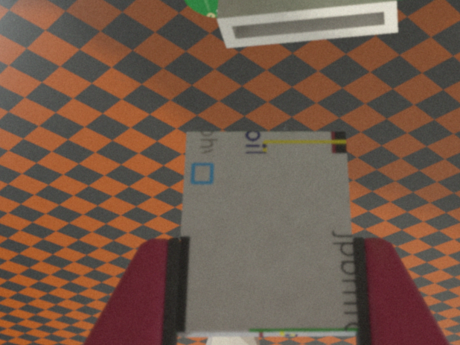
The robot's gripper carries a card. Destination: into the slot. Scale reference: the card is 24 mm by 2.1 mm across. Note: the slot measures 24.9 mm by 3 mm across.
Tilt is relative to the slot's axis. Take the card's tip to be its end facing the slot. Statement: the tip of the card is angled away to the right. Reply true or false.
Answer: false
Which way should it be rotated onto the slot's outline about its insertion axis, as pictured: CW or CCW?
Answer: CCW
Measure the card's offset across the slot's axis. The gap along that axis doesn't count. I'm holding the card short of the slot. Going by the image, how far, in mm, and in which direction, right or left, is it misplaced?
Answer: 6.1 mm, left
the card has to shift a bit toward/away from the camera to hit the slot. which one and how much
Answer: toward, 1.1 mm
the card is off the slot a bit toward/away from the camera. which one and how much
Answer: away, 1.1 mm
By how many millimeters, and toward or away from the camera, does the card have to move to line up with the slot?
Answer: 1.1 mm toward the camera.
